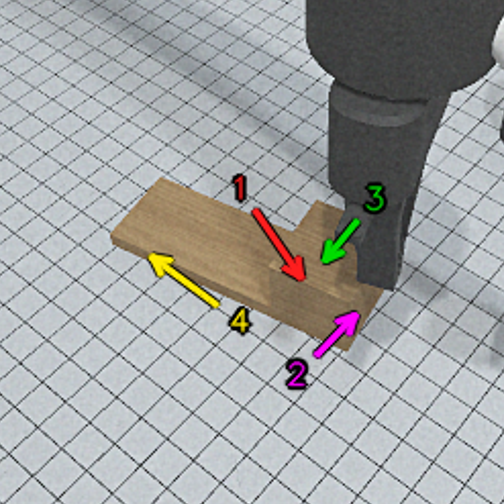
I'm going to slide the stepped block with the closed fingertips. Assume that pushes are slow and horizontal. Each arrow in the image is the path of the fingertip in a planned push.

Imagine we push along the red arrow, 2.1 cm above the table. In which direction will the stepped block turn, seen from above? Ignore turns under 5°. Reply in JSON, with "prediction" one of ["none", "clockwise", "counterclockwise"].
{"prediction": "none"}
